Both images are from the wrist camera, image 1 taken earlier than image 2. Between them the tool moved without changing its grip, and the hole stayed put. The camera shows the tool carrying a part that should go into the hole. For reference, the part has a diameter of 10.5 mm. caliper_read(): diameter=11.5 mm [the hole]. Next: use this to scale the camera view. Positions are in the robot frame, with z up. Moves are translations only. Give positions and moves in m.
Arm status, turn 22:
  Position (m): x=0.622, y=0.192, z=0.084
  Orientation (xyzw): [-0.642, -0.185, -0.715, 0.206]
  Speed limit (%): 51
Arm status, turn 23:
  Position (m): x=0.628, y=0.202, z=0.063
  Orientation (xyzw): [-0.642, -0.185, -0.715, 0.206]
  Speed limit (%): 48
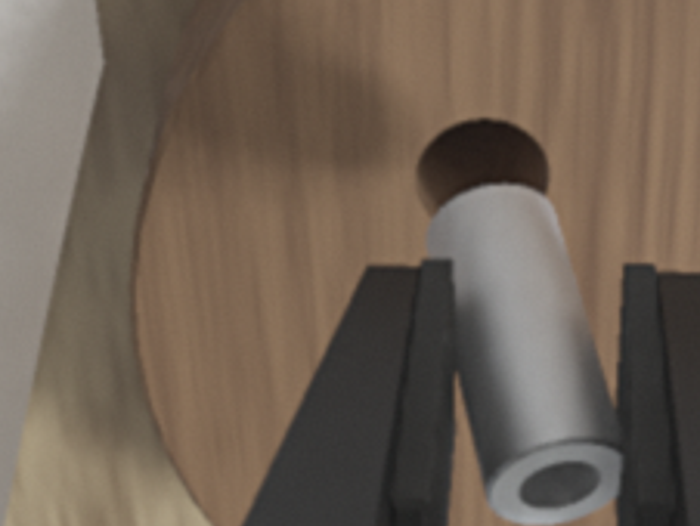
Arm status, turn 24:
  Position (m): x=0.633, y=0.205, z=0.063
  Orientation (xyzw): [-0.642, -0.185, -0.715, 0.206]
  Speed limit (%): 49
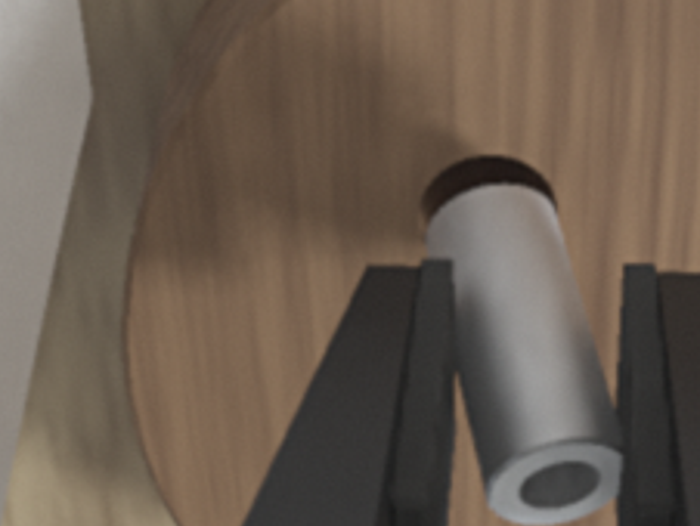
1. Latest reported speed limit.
49%
